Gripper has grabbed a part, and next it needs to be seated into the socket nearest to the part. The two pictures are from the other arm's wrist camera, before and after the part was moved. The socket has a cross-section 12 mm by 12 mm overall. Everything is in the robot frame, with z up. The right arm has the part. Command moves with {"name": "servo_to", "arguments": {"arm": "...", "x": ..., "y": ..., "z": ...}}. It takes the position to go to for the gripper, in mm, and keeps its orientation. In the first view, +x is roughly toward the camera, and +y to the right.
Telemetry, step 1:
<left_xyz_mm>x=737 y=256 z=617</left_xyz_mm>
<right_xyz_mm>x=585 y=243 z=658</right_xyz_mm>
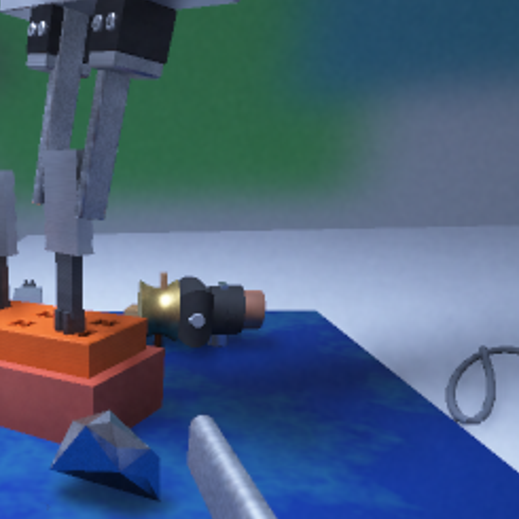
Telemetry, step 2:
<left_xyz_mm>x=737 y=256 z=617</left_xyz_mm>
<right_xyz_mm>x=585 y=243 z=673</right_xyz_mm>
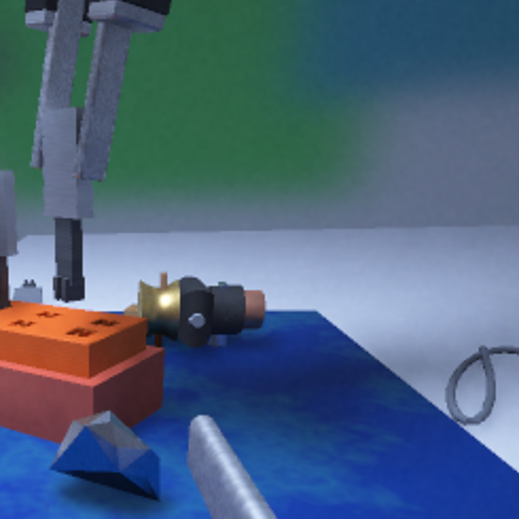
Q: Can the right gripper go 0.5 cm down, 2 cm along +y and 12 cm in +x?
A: {"name": "servo_to", "arguments": {"arm": "right", "x": 705, "y": 263, "z": 668}}
